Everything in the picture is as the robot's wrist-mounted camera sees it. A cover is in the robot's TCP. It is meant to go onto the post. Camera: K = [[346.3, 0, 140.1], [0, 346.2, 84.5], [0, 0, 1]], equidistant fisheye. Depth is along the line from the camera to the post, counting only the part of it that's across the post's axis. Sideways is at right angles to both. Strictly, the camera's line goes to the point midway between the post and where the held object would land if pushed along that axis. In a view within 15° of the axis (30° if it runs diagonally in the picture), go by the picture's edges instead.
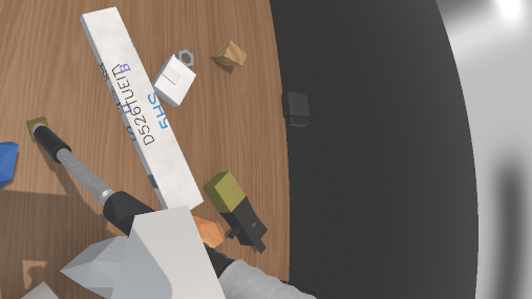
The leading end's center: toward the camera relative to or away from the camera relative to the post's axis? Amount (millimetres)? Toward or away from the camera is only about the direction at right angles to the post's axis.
toward, 4.3 mm

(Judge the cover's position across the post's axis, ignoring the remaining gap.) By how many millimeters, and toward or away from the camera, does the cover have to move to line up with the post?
4.3 mm away from the camera.

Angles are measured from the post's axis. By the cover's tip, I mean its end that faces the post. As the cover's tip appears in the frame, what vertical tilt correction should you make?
Tip tilted up

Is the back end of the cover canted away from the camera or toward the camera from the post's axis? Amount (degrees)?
away, 4.4°
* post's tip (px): (109, 199)
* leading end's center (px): (116, 206)
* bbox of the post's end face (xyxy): [103, 193, 115, 204]
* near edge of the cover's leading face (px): (107, 197)
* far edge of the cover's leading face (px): (125, 214)
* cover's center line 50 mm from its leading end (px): (208, 267)
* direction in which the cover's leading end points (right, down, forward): [-0.61, -0.15, 0.78]
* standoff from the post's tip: 12.4 mm
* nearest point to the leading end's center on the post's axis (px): (123, 211)
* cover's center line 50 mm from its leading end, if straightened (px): (195, 273)
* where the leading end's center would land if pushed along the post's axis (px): (103, 194)
